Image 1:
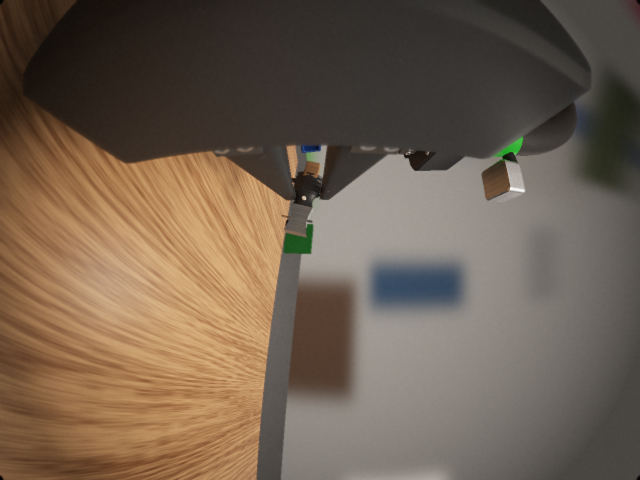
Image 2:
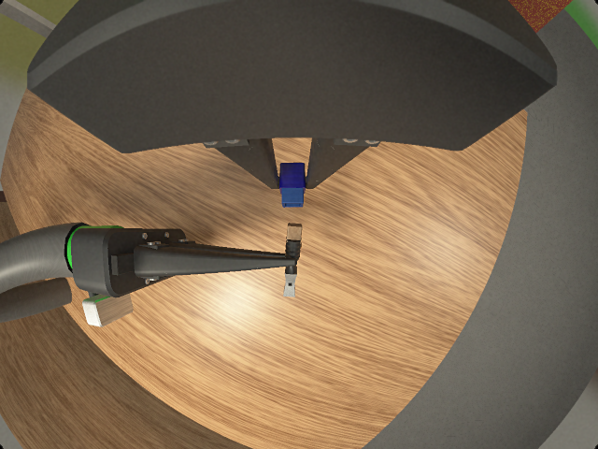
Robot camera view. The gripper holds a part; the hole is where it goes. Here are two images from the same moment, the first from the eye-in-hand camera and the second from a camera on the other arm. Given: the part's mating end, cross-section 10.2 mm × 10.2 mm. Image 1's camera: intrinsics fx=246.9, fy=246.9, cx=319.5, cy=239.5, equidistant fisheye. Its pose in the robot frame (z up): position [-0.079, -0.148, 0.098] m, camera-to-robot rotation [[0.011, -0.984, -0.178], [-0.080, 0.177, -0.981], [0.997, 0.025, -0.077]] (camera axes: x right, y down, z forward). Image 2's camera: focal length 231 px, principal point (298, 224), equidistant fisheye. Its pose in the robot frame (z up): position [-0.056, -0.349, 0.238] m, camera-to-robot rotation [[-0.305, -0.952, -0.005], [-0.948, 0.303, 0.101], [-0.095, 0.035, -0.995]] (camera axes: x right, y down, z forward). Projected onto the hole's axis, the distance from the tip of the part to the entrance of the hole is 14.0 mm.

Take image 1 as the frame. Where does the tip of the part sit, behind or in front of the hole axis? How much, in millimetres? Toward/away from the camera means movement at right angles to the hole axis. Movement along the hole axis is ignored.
Behind, 1.5 mm
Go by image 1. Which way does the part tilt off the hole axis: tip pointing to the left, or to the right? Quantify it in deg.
Right, 21°
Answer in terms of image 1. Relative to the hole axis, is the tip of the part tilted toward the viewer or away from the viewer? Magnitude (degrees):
Away, 7°
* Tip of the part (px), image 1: (313, 165)
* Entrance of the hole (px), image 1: (311, 147)
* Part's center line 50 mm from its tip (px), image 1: (296, 229)
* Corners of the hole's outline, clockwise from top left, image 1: (304, 145), (318, 143), (318, 150), (304, 151)
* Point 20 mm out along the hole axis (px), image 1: (314, 171)
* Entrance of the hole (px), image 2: (292, 205)
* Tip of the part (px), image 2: (294, 224)
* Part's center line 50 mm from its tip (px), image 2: (289, 288)
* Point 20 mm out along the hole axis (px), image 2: (292, 233)
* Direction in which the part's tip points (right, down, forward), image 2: [0.09, -0.97, -0.23]
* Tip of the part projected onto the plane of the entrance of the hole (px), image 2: (294, 205)
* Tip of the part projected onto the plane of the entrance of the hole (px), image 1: (311, 148)
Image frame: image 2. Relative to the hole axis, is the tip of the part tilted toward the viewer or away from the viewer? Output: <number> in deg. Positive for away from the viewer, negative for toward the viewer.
-21
